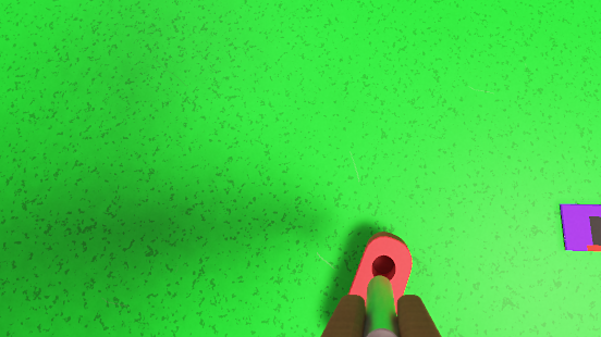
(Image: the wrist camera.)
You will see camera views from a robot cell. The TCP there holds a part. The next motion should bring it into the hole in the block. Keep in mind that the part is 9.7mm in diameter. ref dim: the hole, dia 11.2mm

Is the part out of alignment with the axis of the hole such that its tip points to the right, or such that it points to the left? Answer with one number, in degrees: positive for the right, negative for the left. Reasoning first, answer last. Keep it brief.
Tip at [379, 290]
30 mm back along its center line: [380, 317]
If it were straight, that would be at [379, 314]
The difference has a component of 0.9 px to the right
At about 3.3 px/mm, that's 0.9 / 3.3 = 0.3 mm
Its rear end leans asin(0.3 / 30) = 1° that way, so its tip points to the left
Answer: -1

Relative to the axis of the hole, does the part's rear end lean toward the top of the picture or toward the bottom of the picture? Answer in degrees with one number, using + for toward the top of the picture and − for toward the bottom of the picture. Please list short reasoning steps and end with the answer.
Tip at [379, 290]
30 mm back along its center line: [380, 317]
If it were straight, that would be at [379, 314]
The difference has a component of 3.2 px toward the bottom of the picture
At about 3.85 px/mm, that's 3.2 / 3.85 = 0.8 mm
Its rear end leans asin(0.8 / 30) = 2° that way, so its tip points toward the top of the picture
Answer: -2

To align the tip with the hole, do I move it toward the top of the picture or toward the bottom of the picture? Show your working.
Tip at [379, 290], hole at [383, 268]
Gap along the axis ≈ 35.2 mm
Pushed straight in, it lands at [379, 270]
Its miss has a component of 2.3 px toward the bottom of the picture
Scale that way ≈ 2.44 px/mm
Offset = 2.3 / 2.44 = 0.9 mm
Answer: Up

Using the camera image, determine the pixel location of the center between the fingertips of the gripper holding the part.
[381, 316]

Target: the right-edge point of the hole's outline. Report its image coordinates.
[395, 268]

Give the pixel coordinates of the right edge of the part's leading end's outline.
[392, 289]

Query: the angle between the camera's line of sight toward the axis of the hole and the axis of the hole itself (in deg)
10°
